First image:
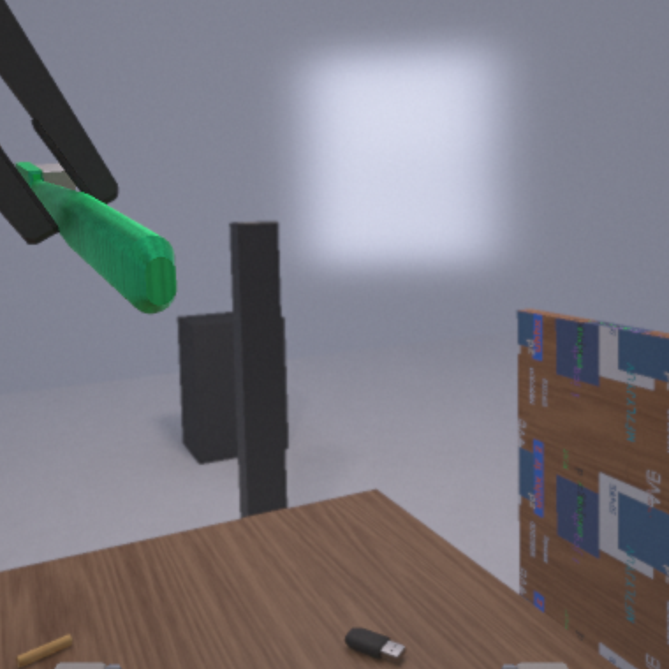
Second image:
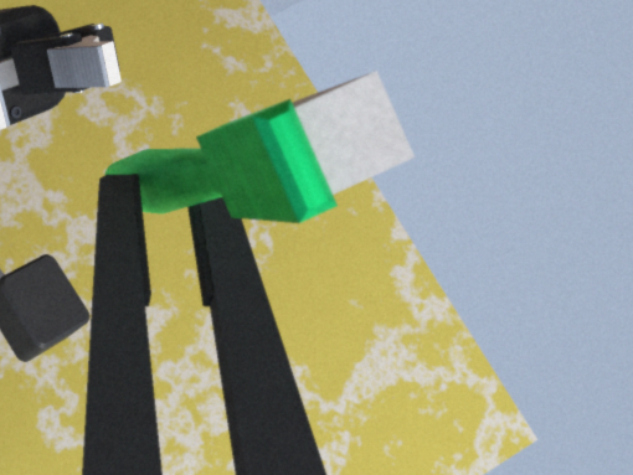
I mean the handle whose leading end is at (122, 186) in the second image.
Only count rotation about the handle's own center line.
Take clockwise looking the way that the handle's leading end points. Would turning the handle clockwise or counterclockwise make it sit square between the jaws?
Clockwise
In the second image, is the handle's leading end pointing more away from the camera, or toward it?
Away
